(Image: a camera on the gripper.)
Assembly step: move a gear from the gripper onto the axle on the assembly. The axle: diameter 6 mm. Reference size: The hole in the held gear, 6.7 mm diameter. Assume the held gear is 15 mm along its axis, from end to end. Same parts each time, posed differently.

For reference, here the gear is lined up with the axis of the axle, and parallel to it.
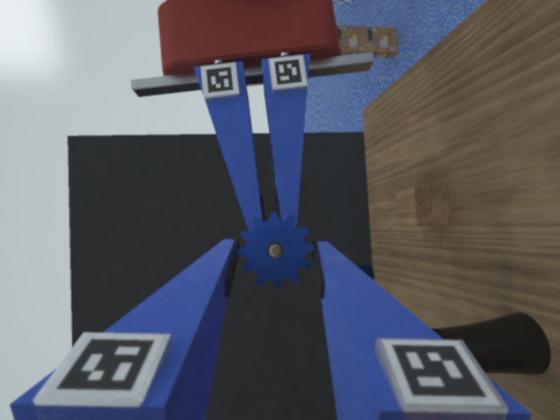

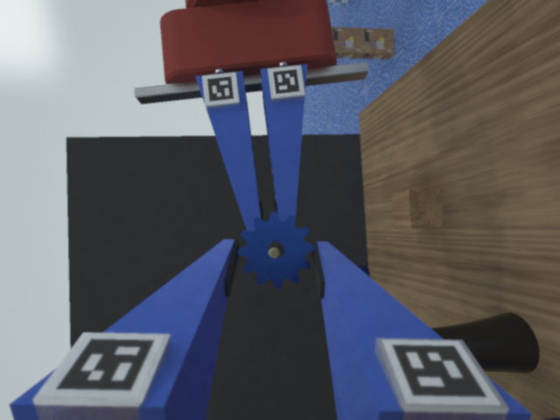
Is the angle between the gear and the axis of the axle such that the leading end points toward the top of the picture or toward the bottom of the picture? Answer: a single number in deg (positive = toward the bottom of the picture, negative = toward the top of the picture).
0
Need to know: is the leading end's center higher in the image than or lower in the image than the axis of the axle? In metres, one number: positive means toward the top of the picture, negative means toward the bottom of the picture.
0.0013
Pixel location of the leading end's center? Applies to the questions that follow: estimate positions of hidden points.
(274, 250)
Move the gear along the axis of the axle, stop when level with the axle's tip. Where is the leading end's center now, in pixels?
(274, 250)
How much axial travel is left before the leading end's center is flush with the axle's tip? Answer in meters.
Unclear when looking along the axis: roughly 0.0060 to 0.0250 m. A side view would help.

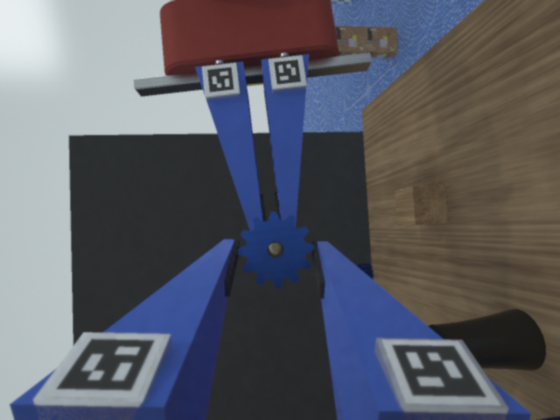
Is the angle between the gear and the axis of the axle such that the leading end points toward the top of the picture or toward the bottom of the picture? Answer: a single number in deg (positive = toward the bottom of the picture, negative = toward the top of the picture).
1
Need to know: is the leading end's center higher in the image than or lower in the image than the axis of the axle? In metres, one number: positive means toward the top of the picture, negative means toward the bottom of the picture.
-0.0021
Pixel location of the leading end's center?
(275, 250)
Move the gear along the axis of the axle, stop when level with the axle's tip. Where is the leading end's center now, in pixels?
(275, 251)
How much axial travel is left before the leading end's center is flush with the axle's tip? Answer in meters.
Unclear when looking along the axis: roughly 0.0030 to 0.0220 m. A side view would help.

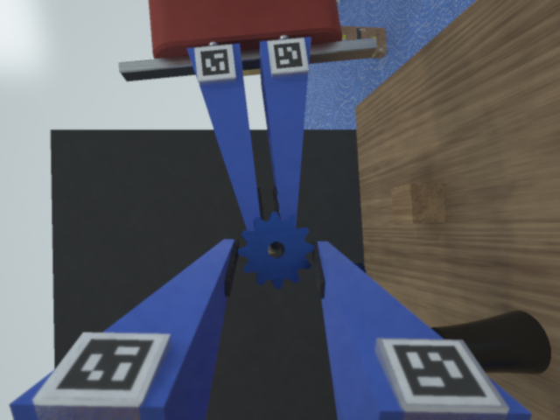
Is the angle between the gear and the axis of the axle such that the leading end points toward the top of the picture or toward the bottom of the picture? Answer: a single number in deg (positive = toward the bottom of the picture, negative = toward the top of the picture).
0
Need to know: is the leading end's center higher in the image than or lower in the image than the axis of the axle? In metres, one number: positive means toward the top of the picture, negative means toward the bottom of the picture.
-0.0022
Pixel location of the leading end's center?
(274, 250)
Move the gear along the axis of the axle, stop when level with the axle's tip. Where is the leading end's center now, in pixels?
(273, 250)
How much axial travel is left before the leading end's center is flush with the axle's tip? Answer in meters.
Unclear when looking along the axis: roughly 0.0000 to 0.0060 m. A side view would help.

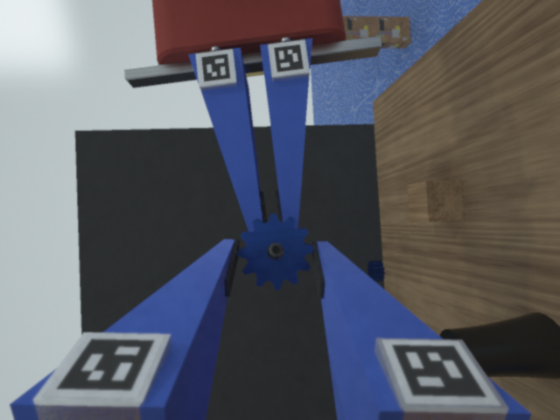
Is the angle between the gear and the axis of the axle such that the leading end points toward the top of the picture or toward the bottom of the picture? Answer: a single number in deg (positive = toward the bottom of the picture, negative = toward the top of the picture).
-4
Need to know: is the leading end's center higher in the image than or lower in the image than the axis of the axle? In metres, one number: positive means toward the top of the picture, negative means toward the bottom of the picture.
0.0003
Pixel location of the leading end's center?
(275, 248)
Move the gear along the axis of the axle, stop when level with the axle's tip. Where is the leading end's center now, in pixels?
(275, 248)
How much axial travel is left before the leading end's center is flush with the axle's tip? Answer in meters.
Unclear when looking along the axis: roughly 0.0000 to 0.0070 m. A side view would help.

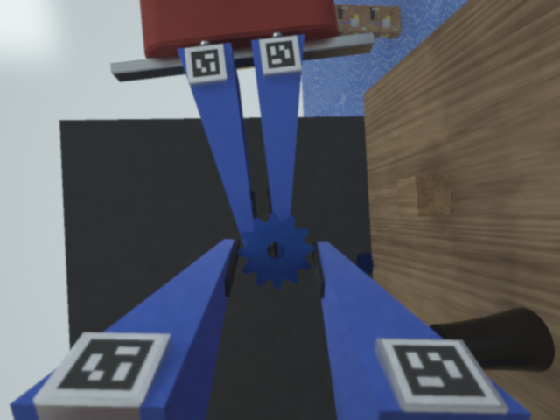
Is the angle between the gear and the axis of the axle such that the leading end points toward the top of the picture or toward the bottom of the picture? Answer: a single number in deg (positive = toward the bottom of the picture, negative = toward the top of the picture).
0
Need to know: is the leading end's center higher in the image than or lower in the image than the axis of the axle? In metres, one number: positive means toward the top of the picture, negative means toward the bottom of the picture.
0.0000
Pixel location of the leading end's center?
(275, 249)
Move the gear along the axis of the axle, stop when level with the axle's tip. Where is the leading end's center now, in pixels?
(275, 249)
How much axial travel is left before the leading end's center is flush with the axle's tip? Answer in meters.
Unclear when looking along the axis: roughly 0.0000 to 0.0060 m. A side view would help.

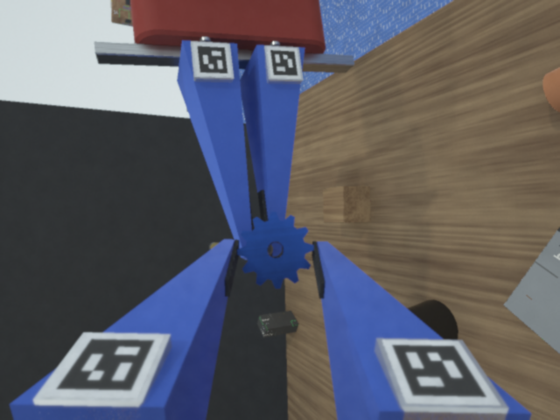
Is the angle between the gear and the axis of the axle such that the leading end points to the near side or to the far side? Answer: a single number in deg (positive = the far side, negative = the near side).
18
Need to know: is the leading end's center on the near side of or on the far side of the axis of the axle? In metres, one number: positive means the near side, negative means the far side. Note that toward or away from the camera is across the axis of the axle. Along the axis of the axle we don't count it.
-0.0020
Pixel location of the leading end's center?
(275, 250)
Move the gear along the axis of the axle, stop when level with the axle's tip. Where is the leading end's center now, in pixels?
(271, 250)
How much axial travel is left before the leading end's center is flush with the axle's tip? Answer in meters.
0.0055 m
